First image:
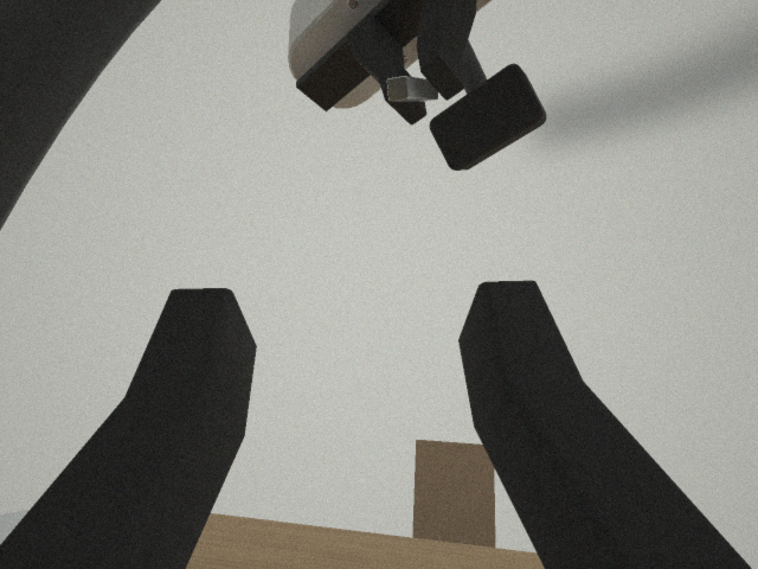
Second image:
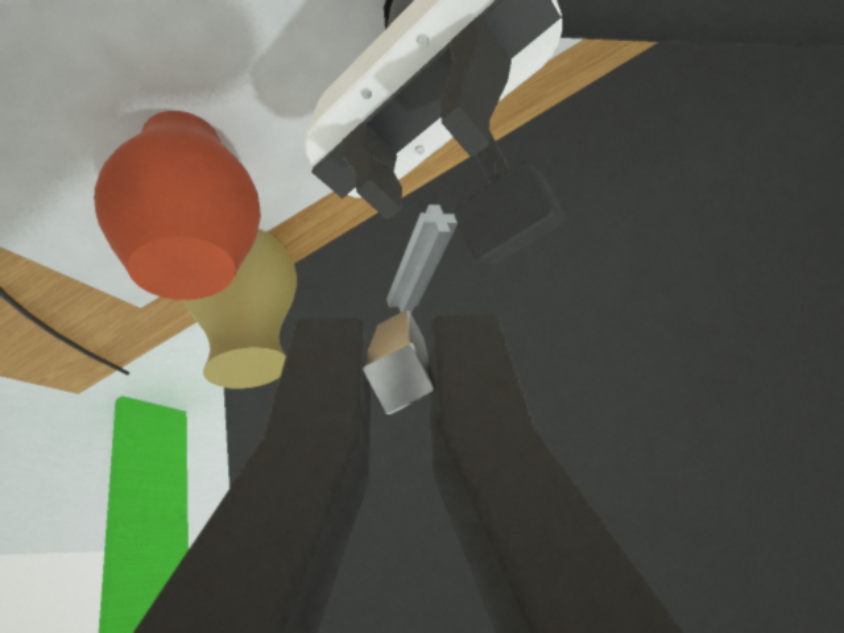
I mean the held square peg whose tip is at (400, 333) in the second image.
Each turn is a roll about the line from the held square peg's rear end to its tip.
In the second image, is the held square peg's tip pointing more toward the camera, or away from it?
Away

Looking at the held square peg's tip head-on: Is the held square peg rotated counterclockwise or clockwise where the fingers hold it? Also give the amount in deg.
Clockwise, 25.9°
